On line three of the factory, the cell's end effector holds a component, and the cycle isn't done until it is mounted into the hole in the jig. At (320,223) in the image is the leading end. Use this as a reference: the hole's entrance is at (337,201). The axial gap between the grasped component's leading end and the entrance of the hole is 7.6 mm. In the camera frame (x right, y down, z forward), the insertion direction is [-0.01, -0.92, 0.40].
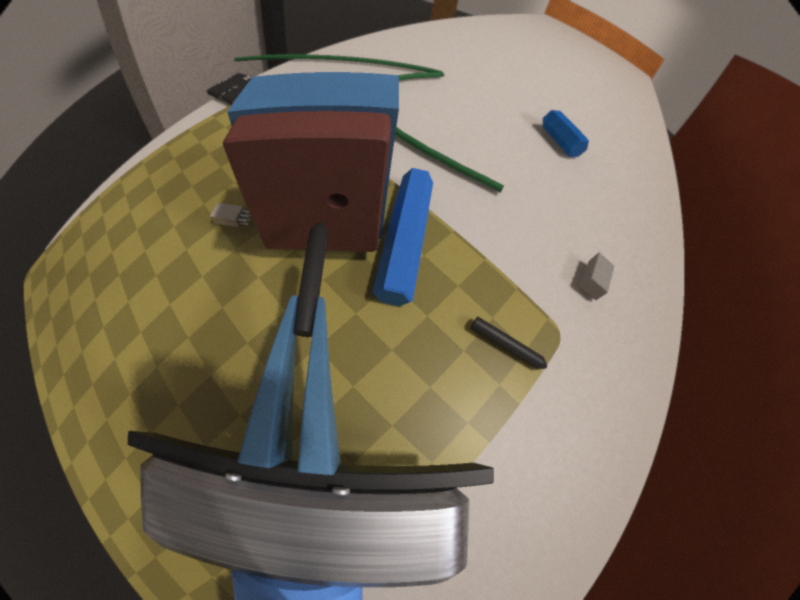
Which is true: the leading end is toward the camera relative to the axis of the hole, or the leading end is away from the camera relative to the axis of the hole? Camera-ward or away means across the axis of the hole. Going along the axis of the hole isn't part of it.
away

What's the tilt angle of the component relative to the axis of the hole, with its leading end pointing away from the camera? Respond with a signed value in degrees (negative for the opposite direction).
0

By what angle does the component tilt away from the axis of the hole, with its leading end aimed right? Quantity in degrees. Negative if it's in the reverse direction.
1

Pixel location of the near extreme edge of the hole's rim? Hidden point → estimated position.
(339,193)

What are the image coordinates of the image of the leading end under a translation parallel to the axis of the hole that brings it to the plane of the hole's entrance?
(323,210)

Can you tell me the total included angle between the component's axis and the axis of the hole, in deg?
1

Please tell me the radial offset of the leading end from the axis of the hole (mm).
10
